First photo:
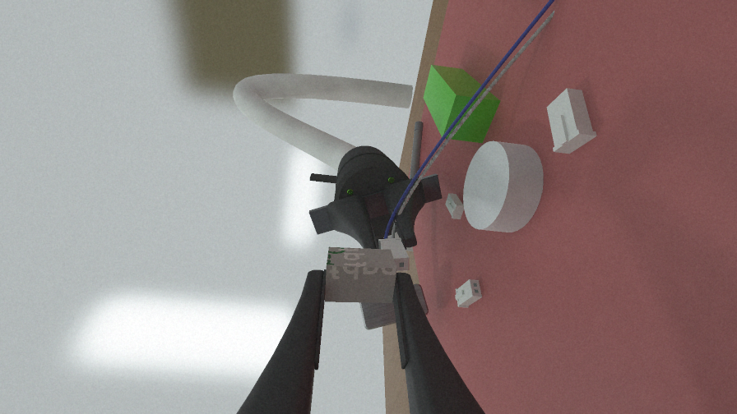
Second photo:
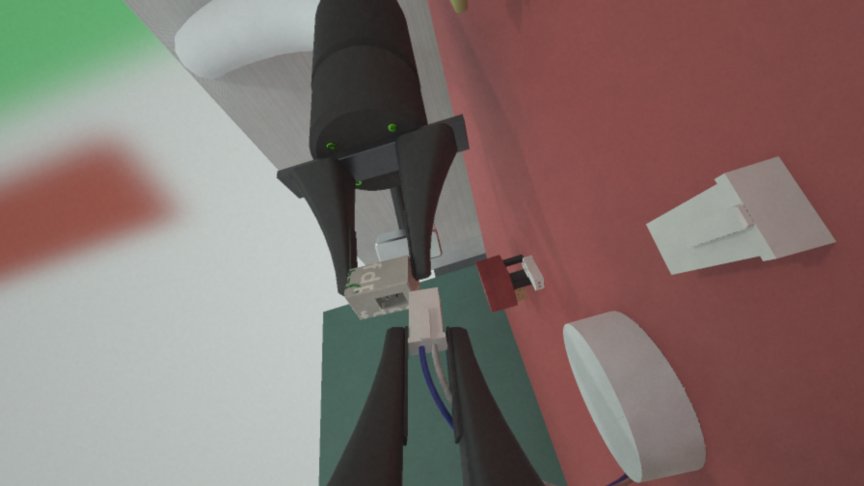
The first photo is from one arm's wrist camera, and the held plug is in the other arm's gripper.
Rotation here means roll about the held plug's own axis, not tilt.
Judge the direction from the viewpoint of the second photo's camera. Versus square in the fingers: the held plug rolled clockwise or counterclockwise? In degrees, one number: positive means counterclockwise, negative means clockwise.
13

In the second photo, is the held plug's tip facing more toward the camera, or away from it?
away

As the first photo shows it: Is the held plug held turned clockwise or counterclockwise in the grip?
clockwise

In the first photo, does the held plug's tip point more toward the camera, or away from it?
toward
